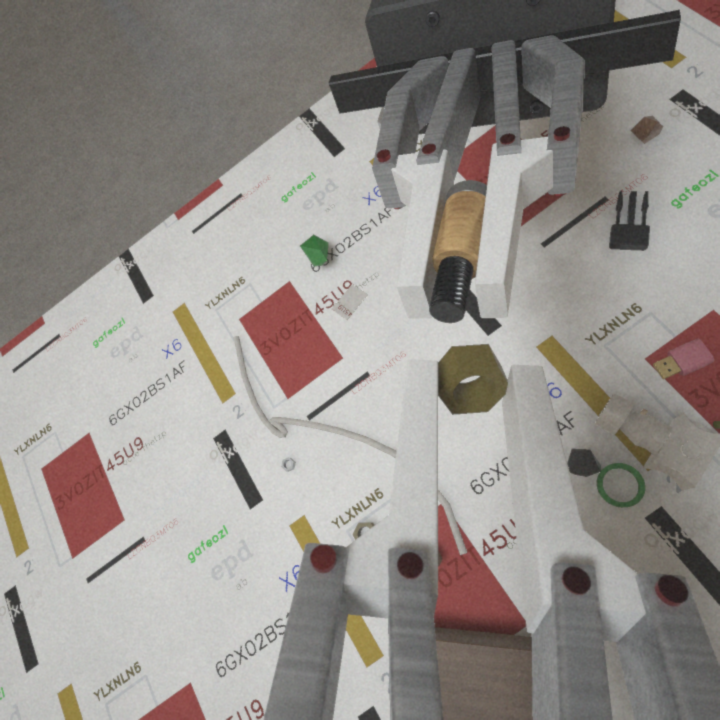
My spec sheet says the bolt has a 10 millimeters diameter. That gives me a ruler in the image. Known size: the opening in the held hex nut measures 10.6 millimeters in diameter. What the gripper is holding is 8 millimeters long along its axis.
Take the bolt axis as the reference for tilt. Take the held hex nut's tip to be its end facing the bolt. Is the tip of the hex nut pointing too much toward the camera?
No
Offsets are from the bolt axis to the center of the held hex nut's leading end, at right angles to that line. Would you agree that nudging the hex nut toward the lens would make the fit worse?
No
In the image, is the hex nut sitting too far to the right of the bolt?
Yes
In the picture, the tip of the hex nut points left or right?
left
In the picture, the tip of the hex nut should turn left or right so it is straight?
right
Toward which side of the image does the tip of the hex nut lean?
Left
